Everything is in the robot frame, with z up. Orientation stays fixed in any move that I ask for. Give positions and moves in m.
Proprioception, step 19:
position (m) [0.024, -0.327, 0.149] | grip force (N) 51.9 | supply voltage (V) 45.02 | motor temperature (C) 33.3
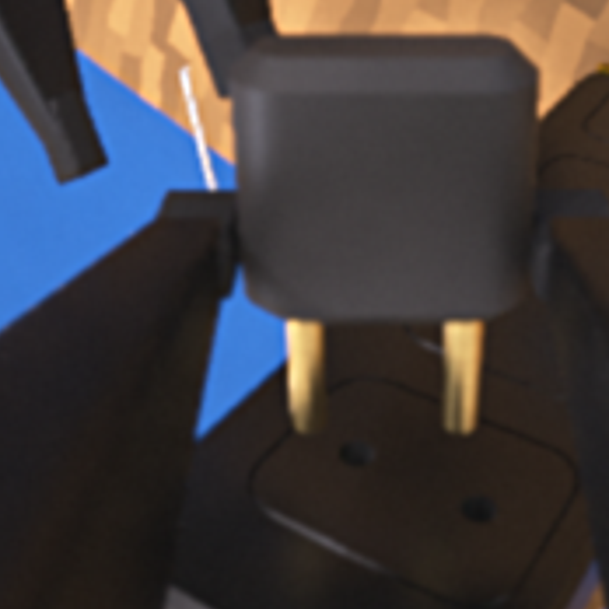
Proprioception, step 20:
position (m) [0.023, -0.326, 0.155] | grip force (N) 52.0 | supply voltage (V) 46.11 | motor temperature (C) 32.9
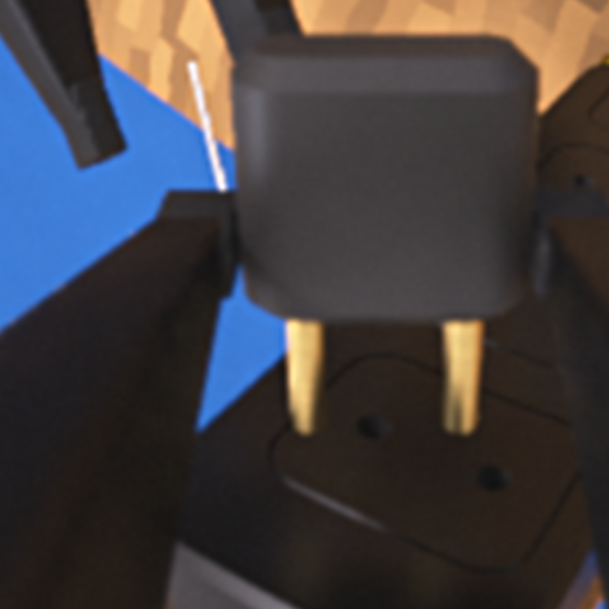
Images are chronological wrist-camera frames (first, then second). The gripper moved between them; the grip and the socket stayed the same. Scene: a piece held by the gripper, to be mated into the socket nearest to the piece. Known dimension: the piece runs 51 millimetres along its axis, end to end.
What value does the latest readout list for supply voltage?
46.11 V
